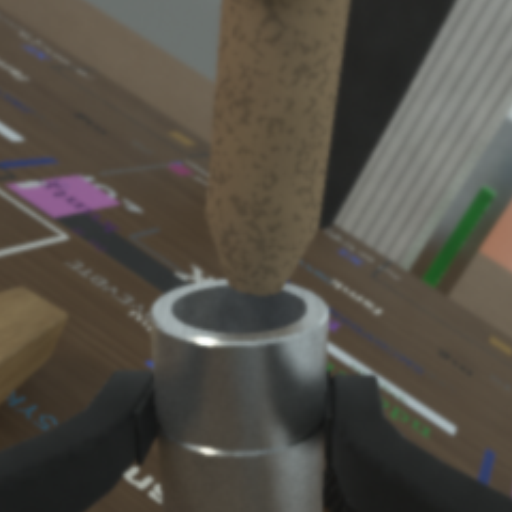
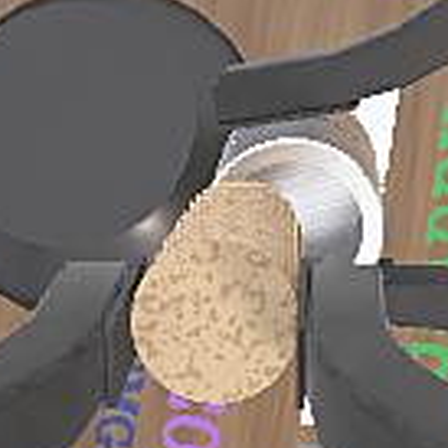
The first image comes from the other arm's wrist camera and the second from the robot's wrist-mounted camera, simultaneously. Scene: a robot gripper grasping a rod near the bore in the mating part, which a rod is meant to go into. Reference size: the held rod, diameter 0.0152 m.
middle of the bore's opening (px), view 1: (239, 307)
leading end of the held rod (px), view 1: (255, 283)
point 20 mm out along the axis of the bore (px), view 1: (237, 156)
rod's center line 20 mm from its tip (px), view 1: (270, 140)
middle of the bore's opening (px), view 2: (293, 229)
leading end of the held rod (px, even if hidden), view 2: (243, 228)
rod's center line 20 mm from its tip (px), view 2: (234, 258)
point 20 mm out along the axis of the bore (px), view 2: (288, 278)
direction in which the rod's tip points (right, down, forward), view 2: [-0.01, -0.18, 0.98]
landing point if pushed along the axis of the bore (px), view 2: (244, 225)
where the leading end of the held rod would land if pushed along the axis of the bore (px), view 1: (255, 291)

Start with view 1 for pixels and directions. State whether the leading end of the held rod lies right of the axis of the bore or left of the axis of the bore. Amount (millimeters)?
2.2 mm right

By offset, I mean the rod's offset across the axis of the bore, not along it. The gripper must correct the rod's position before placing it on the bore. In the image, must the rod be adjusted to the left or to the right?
To the left

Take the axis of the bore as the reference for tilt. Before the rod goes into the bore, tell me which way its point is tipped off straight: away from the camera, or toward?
Away

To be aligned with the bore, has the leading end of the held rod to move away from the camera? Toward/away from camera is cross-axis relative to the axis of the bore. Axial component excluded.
no

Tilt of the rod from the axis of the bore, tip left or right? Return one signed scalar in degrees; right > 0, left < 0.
-6

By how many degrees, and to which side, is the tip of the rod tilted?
6° to the left

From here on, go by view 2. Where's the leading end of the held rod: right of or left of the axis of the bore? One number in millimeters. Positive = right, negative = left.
-6.4
